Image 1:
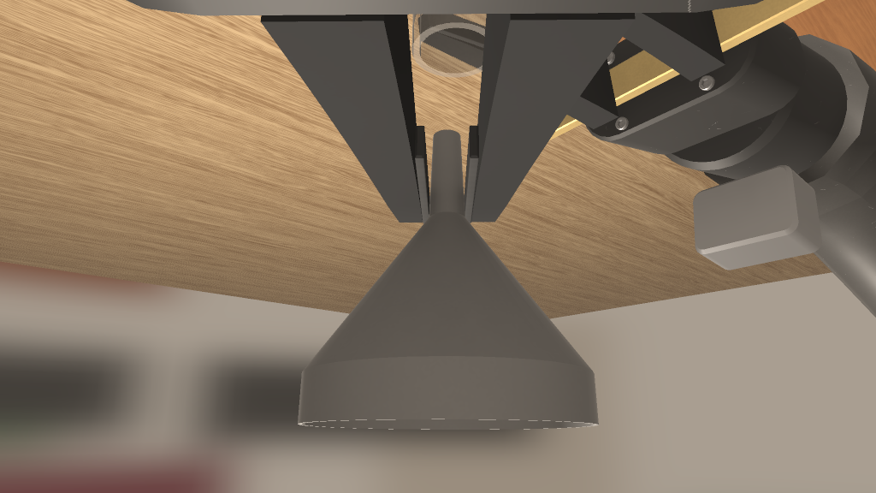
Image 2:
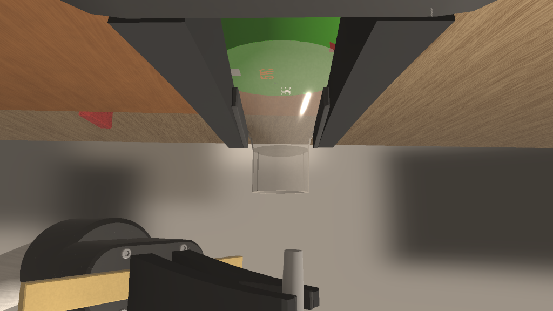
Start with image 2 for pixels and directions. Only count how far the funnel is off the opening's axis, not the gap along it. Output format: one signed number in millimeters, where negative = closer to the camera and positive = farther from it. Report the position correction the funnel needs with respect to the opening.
1
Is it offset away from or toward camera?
Toward
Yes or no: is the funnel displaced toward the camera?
Yes
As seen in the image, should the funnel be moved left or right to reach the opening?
Left
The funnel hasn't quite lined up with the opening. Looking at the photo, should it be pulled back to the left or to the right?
It should be pulled back to the left.
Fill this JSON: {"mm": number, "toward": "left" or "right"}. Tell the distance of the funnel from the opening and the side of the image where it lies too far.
{"mm": 5, "toward": "right"}
